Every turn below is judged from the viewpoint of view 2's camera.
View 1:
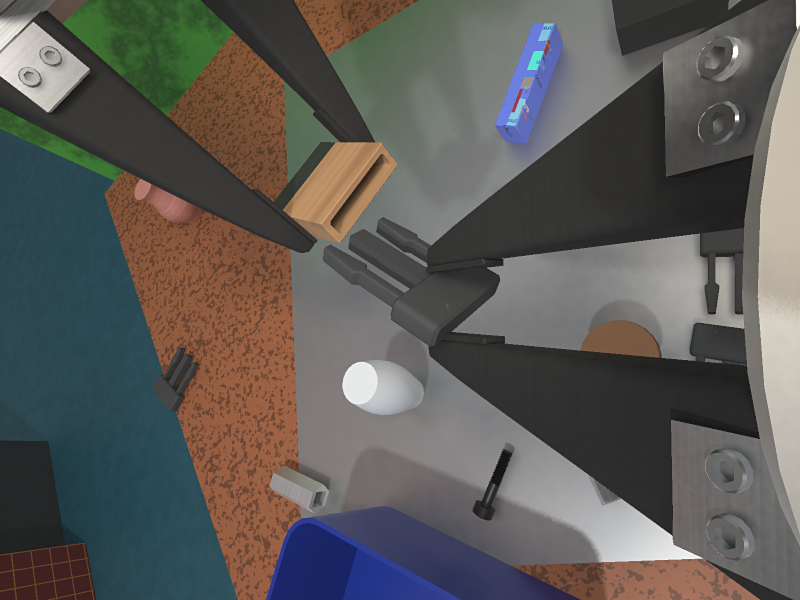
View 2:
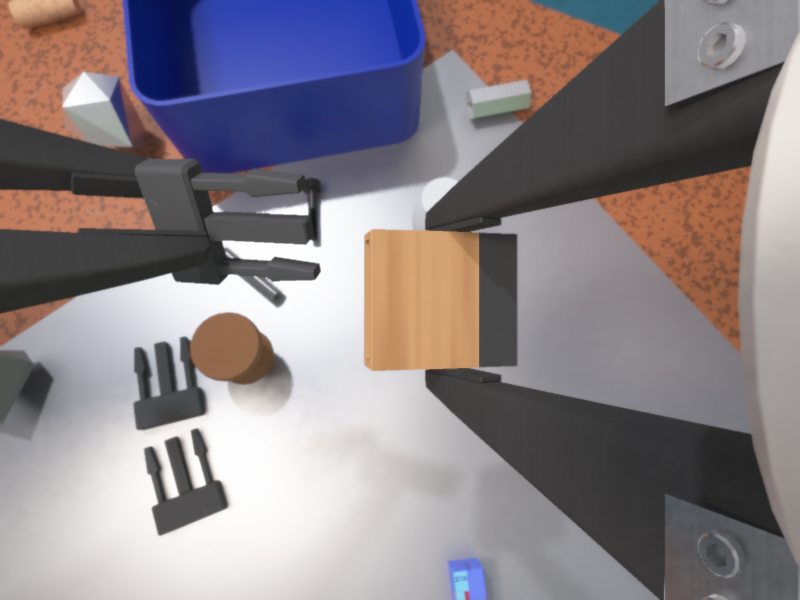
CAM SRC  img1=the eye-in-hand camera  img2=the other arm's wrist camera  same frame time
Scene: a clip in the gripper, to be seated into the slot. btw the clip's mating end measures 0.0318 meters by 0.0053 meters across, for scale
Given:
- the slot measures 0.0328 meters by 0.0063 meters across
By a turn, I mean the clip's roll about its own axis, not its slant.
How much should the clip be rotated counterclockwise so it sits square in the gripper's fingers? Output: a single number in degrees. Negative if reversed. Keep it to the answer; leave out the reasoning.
30.4
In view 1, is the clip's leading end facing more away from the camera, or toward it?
Away
